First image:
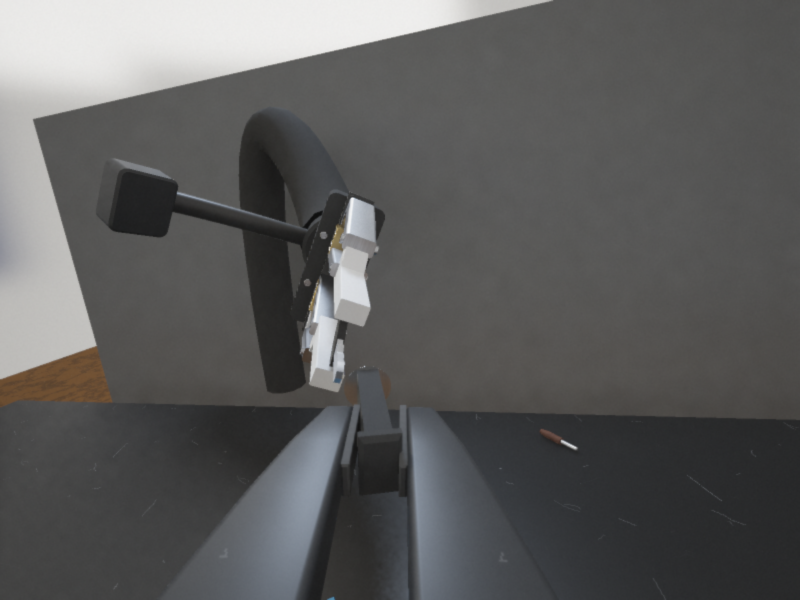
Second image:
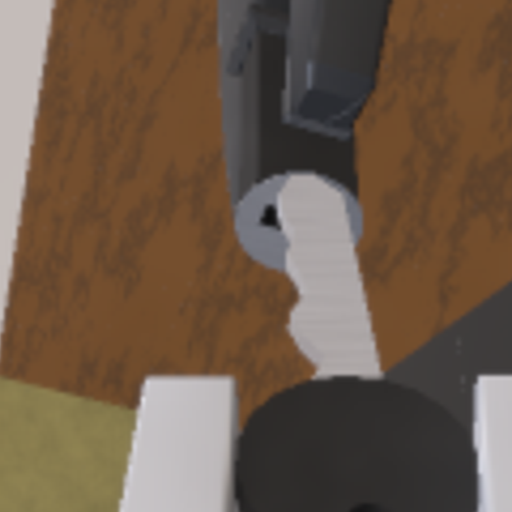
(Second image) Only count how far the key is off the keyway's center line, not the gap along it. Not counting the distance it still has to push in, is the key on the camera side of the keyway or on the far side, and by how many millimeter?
On the camera side, 8 mm.

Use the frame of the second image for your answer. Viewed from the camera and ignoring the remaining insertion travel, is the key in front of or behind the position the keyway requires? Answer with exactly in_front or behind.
in_front

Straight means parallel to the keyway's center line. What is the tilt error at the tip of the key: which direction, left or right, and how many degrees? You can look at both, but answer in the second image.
Left, 6°

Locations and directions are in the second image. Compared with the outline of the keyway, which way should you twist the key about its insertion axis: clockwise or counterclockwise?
Twist it clockwise.

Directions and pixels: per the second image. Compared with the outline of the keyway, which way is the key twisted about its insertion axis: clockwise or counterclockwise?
It's twisted counterclockwise.

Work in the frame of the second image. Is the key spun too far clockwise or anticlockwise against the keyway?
anticlockwise

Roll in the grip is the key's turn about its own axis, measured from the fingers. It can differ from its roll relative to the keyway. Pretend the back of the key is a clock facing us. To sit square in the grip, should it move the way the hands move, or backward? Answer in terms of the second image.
It should move backward, 7°.

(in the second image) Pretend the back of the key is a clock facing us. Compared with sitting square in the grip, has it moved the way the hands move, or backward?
It has moved the way the hands move, 7°.

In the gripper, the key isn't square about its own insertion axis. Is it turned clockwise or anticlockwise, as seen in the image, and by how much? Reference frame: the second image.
clockwise, 7°

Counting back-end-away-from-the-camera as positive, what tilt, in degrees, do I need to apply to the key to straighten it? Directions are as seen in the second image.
-3 degrees

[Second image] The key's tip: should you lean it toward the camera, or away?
away

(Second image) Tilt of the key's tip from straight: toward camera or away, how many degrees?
Toward, 3°
